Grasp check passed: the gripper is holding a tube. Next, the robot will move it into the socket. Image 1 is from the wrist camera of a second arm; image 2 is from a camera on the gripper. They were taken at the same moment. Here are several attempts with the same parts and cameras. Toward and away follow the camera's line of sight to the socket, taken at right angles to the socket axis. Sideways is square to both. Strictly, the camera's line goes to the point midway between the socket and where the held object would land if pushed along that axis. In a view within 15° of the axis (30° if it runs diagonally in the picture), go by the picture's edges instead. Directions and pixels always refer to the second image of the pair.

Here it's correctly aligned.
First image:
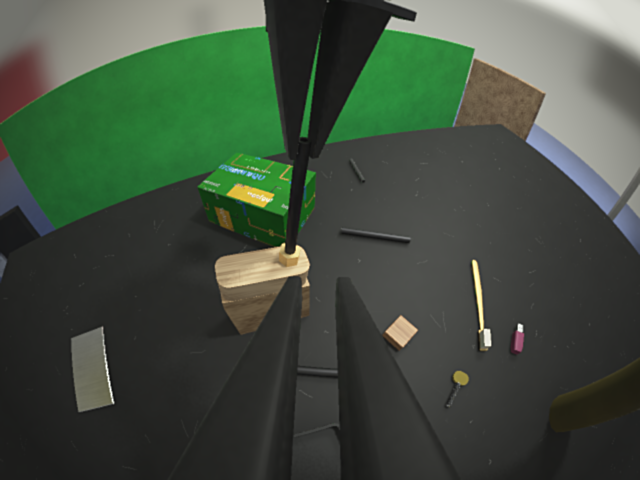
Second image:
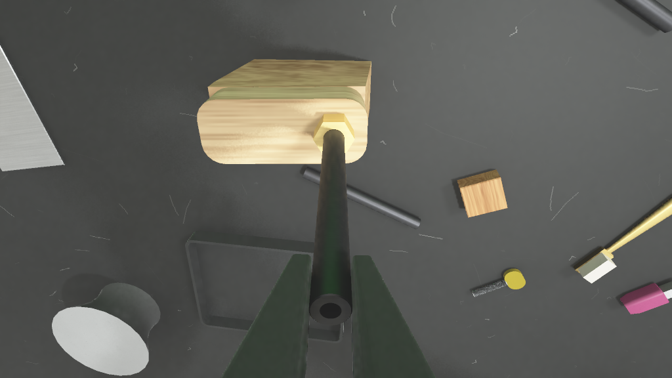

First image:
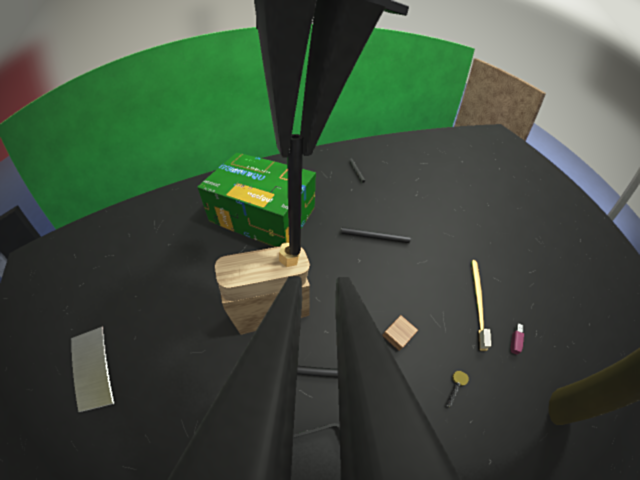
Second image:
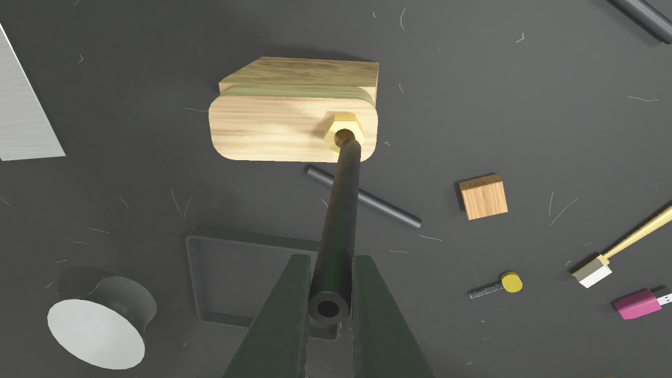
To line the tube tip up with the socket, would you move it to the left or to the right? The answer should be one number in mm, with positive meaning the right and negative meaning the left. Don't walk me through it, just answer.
-2

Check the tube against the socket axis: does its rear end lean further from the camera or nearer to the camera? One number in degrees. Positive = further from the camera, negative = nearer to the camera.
-3

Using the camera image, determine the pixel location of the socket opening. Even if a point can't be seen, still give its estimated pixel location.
(344, 138)

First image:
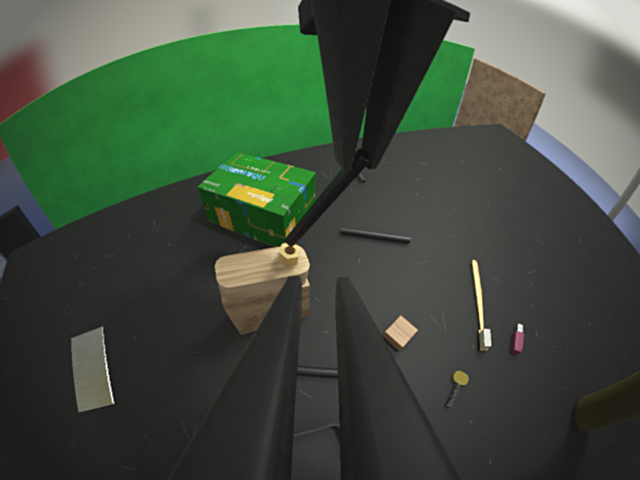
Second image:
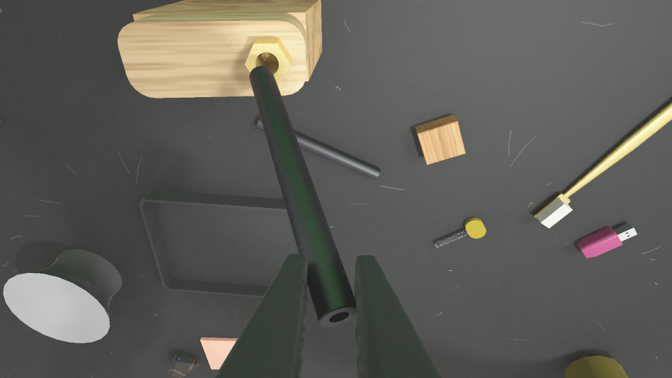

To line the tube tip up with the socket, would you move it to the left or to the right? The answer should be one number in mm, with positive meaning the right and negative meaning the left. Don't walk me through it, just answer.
0

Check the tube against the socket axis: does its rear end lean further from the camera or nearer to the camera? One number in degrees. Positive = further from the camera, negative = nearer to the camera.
8

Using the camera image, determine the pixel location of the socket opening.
(267, 64)

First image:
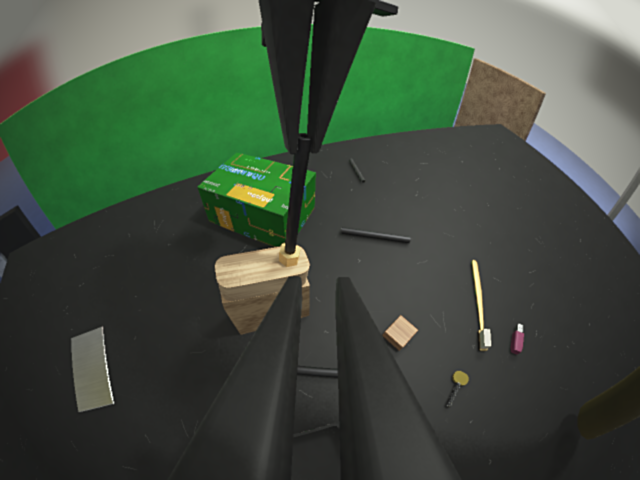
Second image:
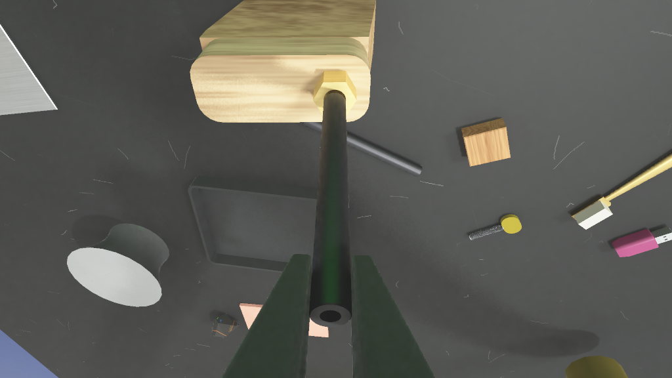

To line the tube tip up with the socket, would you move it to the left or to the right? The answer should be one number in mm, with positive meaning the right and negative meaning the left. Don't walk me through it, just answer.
0

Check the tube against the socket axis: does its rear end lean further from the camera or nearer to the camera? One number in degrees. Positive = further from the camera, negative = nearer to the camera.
0

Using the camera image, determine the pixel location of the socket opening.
(334, 100)
